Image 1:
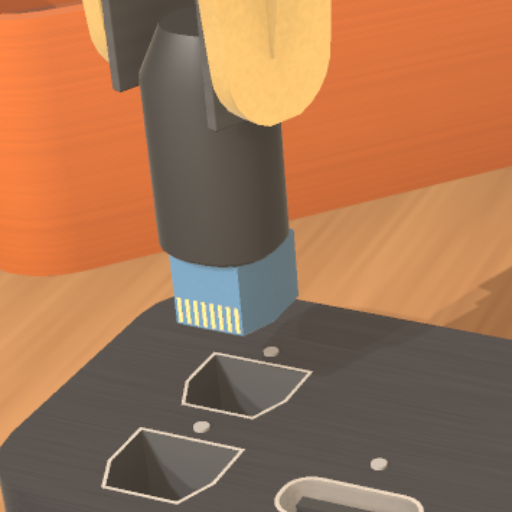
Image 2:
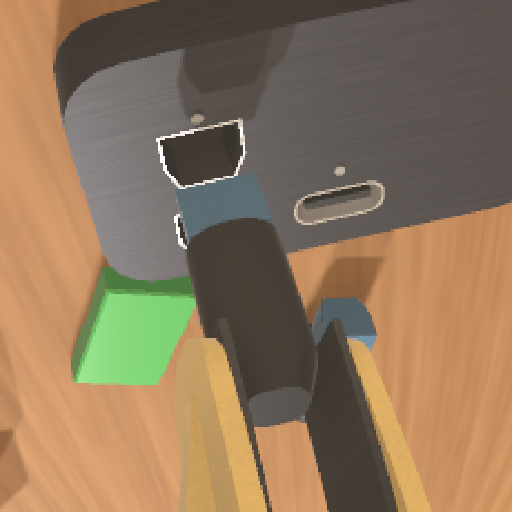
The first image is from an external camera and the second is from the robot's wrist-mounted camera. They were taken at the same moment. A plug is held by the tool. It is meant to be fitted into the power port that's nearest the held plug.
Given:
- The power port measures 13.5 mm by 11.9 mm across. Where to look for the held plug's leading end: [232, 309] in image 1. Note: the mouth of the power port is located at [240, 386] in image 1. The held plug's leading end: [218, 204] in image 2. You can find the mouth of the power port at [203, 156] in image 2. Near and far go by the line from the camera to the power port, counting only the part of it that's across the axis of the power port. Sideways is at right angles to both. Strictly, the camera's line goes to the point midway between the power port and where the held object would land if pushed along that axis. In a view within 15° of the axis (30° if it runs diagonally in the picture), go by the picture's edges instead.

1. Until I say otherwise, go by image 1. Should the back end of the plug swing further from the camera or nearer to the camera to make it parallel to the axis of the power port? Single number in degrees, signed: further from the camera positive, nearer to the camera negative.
0
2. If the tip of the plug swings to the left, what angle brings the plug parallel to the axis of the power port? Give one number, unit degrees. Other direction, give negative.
0
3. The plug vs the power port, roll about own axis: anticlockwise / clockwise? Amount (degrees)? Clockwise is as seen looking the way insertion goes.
0°
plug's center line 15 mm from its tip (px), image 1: [221, 203]
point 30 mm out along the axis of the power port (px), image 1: [219, 177]
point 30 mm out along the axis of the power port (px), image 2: [245, 293]
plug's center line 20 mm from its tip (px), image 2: [247, 301]
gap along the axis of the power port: 11.5 mm
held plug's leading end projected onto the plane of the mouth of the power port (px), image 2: [203, 156]
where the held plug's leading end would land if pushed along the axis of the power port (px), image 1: [239, 386]
